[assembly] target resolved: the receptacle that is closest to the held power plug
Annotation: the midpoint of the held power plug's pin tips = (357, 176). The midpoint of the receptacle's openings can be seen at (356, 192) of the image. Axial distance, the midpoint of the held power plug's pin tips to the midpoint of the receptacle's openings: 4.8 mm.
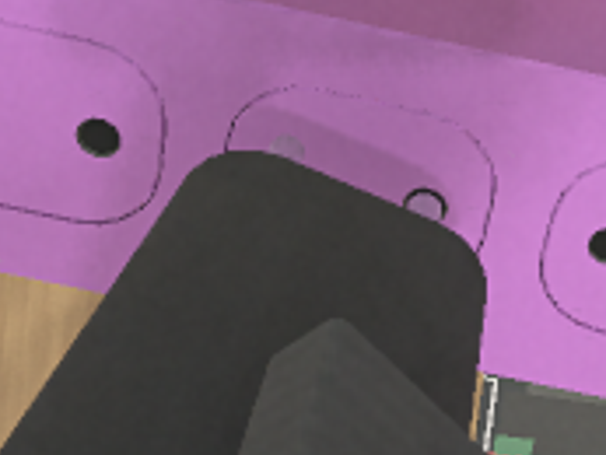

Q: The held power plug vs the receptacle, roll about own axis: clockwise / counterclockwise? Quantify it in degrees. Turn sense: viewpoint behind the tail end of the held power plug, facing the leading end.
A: 13 deg clockwise
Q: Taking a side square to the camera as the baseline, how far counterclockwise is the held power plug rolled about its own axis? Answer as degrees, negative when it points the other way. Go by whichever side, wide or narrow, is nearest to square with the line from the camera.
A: -5
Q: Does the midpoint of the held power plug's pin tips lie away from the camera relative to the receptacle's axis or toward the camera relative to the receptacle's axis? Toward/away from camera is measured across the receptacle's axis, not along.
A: toward
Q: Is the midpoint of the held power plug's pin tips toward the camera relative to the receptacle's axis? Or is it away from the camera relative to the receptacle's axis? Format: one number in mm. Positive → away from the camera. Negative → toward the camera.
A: -6.4
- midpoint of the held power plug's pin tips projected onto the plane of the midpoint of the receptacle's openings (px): (365, 153)
